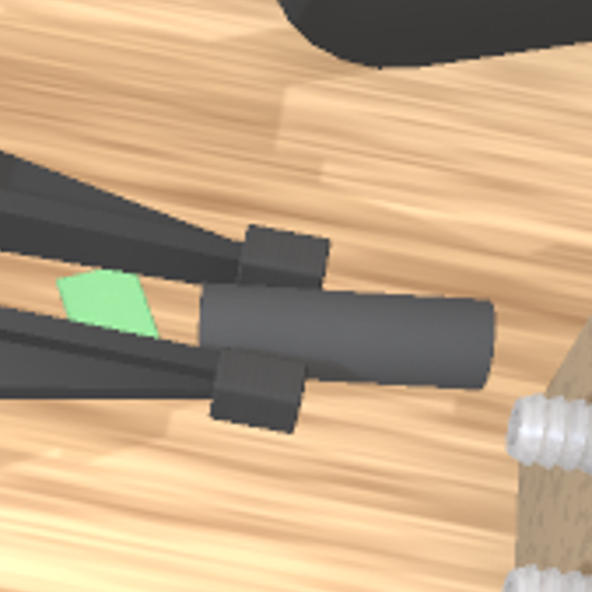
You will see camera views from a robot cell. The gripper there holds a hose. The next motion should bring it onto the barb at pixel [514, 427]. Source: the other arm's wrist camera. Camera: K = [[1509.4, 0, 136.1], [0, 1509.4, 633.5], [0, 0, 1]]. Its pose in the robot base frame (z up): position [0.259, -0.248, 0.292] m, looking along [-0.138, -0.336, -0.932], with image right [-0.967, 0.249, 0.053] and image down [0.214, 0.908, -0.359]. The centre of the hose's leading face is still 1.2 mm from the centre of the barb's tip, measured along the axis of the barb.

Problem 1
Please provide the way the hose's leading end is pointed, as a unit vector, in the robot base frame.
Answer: [-0.95, 0.31, 0.05]

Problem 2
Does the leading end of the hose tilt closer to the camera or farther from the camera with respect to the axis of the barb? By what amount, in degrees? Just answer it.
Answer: 0°

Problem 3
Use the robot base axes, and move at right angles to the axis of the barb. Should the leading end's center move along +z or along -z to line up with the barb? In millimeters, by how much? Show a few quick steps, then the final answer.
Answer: Move down in the image ≈ 13.0 mm, along [0.31, 0.79, -0.54]
Move farther from the camera ≈ -28.5 mm, along [-0.20, -0.50, -0.84]
z: 13.0 × -0.54 + -28.5 × -0.84 = 16.9 mm
=> +z, 16.9 mm

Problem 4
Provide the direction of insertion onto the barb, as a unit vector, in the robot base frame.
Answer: [-0.93, 0.37, 0.00]

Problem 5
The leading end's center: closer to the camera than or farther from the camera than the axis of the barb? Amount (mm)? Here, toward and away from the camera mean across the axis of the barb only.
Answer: Unclear from this view: somewhere between 20.0 mm farther and 31.0 mm farther. A closer look or another angle would help.

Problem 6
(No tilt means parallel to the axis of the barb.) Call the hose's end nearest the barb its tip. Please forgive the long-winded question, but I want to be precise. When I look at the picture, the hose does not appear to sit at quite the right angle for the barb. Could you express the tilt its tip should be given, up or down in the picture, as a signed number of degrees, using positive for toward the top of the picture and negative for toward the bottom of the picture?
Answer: -4°
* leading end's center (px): (485, 345)
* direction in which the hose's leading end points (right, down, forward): [1.00, 0.06, -0.02]
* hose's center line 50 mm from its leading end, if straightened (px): (212, 307)
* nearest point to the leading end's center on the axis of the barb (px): (507, 426)
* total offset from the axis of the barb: 31.4 mm
